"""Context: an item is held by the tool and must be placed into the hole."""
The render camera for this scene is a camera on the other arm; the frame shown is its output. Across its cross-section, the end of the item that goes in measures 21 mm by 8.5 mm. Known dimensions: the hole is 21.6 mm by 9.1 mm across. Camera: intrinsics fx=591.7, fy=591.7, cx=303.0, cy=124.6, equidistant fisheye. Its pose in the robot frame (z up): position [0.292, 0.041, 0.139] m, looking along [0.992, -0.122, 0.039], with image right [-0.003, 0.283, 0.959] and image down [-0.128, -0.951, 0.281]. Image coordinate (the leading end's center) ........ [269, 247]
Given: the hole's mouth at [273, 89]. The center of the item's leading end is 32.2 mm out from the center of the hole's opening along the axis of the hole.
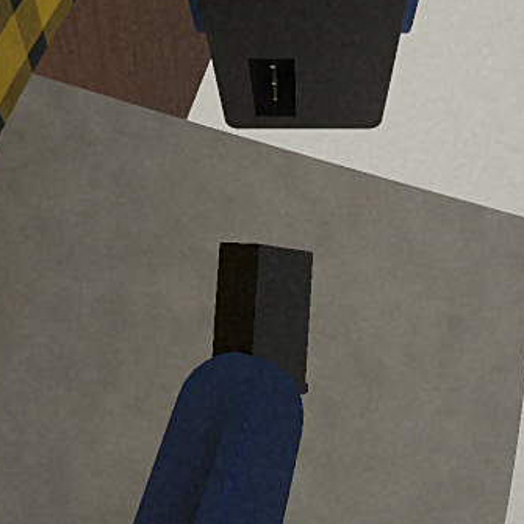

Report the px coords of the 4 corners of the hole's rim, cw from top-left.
[247, 58], [294, 58], [296, 116], [255, 116]

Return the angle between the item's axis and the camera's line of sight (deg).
87

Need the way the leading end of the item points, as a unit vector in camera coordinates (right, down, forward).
[0.06, -0.97, 0.26]

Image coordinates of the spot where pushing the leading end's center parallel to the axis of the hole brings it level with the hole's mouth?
[273, 105]

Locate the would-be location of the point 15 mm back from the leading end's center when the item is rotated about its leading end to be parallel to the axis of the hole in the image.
[267, 323]

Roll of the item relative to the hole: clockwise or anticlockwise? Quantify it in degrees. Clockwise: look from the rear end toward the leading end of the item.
27 degrees anticlockwise

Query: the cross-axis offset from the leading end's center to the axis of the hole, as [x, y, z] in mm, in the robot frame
[-4.9, 3.7, -0.7]

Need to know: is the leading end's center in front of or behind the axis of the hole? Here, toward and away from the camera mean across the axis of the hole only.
behind

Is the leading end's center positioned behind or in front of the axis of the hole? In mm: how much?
6.2 mm behind

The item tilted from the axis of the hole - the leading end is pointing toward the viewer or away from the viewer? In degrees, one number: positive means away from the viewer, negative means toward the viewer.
-16

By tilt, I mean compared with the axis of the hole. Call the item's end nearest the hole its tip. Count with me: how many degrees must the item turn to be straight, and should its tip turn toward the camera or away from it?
16 degrees, away from the camera.

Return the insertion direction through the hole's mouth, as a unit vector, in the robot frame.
[0.61, 0.76, -0.22]

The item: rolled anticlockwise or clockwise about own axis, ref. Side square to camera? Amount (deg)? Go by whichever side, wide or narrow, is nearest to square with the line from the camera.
31 degrees anticlockwise

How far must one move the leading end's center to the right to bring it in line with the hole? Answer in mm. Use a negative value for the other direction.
0.0

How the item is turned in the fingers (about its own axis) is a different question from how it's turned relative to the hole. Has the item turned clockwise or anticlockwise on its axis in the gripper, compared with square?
anticlockwise

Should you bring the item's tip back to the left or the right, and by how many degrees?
The left, 2°

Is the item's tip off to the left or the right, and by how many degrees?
The right, 2°

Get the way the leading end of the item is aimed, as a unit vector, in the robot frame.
[0.38, 0.90, -0.21]
